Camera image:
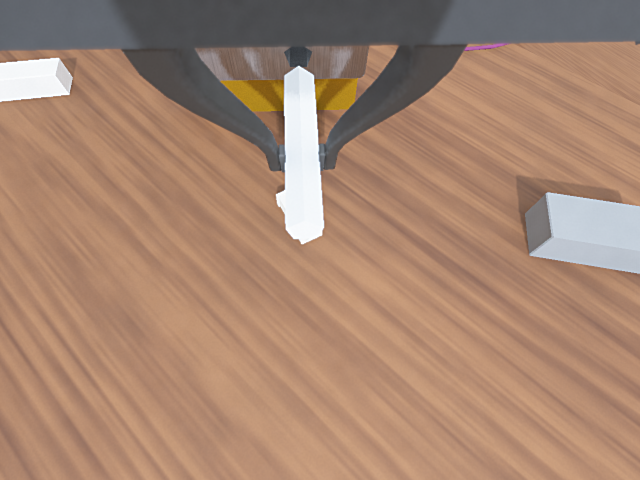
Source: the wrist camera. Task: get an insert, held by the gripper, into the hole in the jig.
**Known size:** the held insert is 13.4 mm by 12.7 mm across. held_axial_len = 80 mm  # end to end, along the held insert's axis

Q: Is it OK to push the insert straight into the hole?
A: Yes. It's lined up and straight, so guide it straight in.

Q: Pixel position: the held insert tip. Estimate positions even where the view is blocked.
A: [299, 79]

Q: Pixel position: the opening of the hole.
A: [298, 56]

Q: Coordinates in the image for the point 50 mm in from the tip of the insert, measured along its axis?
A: [302, 164]

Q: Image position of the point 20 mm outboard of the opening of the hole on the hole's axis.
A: [299, 84]

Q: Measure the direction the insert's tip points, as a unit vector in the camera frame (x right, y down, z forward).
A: [-0.05, -0.89, 0.46]

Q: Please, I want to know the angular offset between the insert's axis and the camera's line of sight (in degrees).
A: 38°

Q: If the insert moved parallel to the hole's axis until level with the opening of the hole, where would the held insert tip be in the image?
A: [298, 56]

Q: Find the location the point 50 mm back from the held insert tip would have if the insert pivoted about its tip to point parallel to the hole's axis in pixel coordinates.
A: [302, 164]
